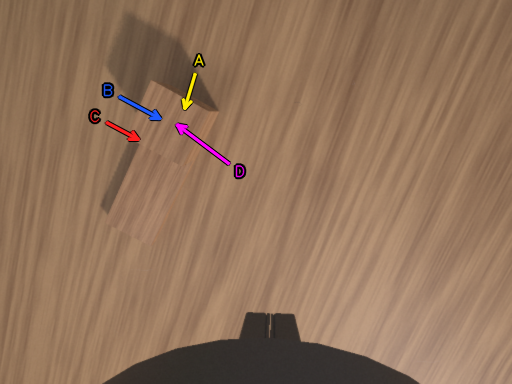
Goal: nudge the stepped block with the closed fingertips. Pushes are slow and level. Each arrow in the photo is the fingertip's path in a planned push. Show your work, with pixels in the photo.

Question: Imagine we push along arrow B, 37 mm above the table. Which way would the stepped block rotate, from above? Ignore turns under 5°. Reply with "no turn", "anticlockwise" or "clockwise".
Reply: Center of mass: [166, 147]
Path: [119, 97] to [159, 118]
Looking along the push, its line passes 21 mm left of the center of mass.
Pushing on the left turns it clockwise.
Answer: clockwise
